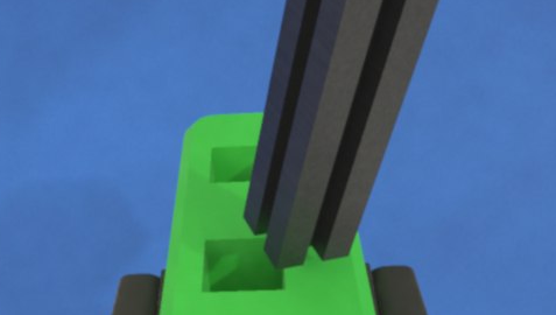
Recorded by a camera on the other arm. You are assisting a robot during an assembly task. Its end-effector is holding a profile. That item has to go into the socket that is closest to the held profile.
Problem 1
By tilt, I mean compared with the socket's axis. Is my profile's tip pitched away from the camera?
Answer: Yes.
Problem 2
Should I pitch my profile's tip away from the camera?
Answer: No.
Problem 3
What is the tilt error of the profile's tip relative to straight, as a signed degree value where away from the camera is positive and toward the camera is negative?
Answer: +2.7°
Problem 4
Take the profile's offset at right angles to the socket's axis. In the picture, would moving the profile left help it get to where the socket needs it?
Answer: Yes
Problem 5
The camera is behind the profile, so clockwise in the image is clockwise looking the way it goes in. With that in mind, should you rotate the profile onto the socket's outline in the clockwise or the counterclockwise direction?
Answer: Rotate it in the clockwise direction.
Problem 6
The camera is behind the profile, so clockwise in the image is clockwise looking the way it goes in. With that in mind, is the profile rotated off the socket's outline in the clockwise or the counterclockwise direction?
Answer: It's rotated off in the counterclockwise direction.
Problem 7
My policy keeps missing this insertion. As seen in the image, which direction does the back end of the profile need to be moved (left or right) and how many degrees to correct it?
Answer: Left, 11.4 degrees
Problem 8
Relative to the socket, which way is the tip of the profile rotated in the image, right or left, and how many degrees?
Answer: Left, 11.4 degrees
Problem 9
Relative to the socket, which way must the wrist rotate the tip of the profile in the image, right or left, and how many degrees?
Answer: Right, 11.4 degrees
